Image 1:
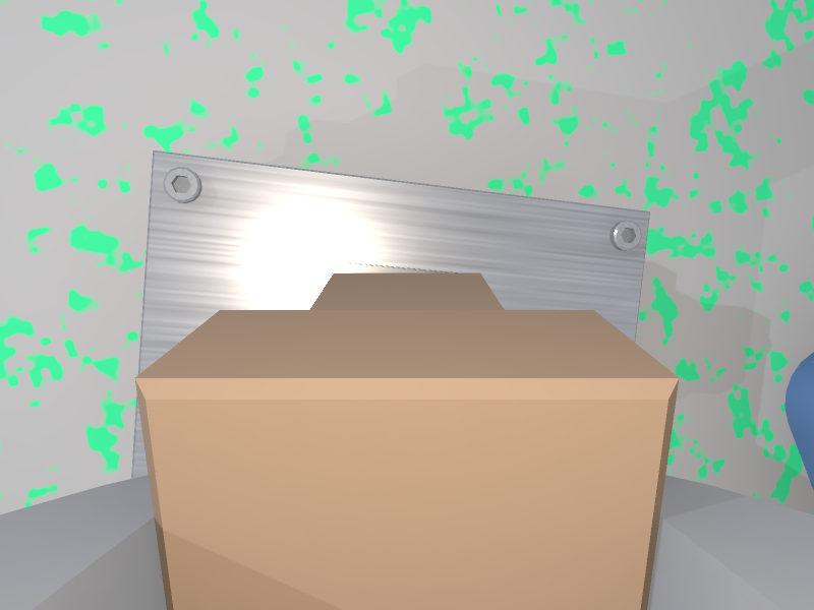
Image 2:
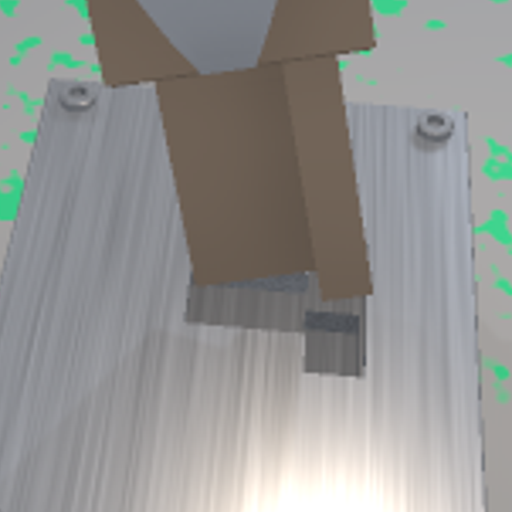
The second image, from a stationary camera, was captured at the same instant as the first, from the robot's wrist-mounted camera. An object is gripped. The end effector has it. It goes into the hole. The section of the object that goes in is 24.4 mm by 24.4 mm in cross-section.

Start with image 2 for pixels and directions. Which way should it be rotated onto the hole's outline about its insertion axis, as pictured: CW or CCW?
CW

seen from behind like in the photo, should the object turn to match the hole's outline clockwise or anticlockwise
clockwise

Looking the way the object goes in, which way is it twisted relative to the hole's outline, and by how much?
Counterclockwise, 6°

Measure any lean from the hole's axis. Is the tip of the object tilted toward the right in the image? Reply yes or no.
yes

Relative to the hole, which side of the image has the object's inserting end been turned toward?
Right

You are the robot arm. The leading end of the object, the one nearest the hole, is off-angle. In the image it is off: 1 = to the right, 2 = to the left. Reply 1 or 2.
1

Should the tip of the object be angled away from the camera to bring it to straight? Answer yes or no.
yes

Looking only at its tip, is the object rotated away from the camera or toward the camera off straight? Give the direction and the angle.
Toward the camera, 9°
